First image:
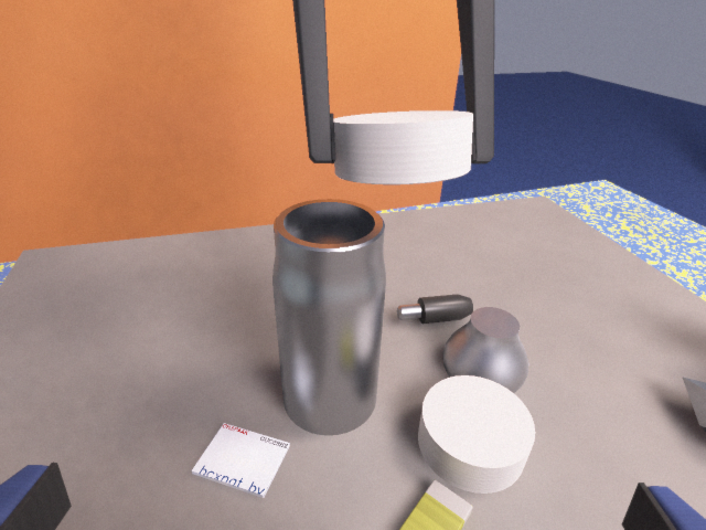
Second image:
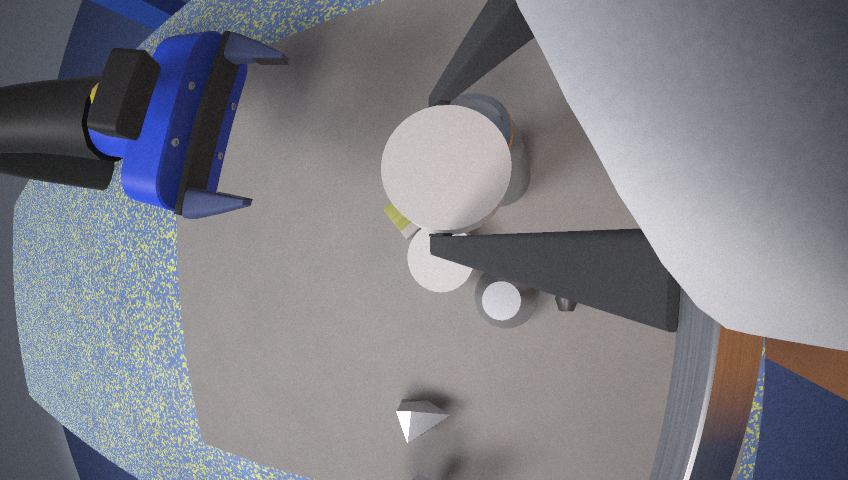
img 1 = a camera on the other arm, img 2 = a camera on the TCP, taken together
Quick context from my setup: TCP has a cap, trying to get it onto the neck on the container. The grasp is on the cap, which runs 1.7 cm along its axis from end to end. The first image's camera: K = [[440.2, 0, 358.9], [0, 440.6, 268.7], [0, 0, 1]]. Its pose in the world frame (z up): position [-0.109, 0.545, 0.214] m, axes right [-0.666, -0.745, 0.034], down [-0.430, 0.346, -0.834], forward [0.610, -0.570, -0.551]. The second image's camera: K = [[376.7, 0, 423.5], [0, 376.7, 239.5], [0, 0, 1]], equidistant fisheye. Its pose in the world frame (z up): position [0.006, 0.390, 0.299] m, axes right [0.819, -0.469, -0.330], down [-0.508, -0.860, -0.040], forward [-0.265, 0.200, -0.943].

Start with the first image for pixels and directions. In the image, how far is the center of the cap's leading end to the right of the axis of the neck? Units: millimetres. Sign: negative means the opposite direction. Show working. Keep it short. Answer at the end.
Lower end at (401, 170), neck at (329, 221)
Gap along the axis ≈ 19.9 mm
Pushed straight on, it lands at (397, 221)
Its miss has a component of 67.6 px right
Scale that way ≈ 2.72 px/mm
Offset = 67.6 / 2.72 = 24.9 mm
=> +24.9
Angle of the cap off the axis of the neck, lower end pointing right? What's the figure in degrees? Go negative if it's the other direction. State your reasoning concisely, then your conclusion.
Lower end at (401, 170)
10 mm back along its center line: (401, 139)
If it were straight, that would be at (404, 141)
The difference has a component of 2.6 px left
At about 3.0 px/mm, that's 2.6 / 3.0 = 0.9 mm
Its top leans asin(0.9 / 10) = 5° that way, so its lower end points right
=> +5
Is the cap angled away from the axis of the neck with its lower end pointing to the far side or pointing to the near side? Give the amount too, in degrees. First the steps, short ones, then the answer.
Lower end at (401, 170)
10 mm back along its center line: (401, 139)
If it were straight, that would be at (404, 141)
The difference has a component of 1.6 px to the far side
At about 0.93 px/mm, that's 1.6 / 0.93 = 1.7 mm
Its top leans asin(1.7 / 10) = 10° that way, so its lower end points to the near side
=> 10° to the near side
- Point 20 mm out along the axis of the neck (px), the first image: (329, 168)
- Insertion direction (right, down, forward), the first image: [-0.03, 0.83, 0.55]
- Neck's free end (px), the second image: (468, 132)
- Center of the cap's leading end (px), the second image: (449, 176)
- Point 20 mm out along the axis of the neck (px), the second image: (457, 117)
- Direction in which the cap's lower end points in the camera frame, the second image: [0.14, 0.09, 0.99]
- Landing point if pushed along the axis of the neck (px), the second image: (461, 185)
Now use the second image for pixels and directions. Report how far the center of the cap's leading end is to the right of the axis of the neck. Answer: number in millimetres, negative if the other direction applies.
-3.9
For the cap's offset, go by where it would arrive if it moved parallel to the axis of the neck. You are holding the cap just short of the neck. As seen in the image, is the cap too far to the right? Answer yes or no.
No
